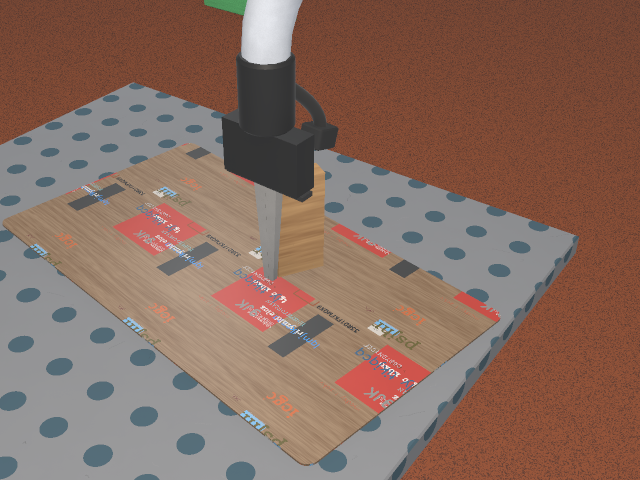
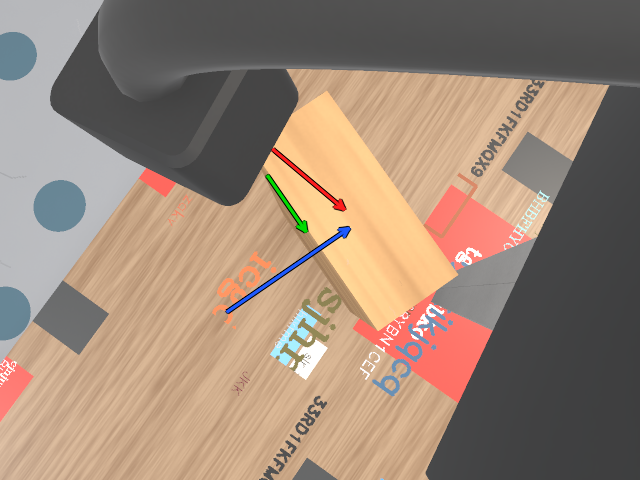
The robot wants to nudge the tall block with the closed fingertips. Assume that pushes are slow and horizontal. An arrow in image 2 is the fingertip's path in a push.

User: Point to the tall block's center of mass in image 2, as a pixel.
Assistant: (341, 235)
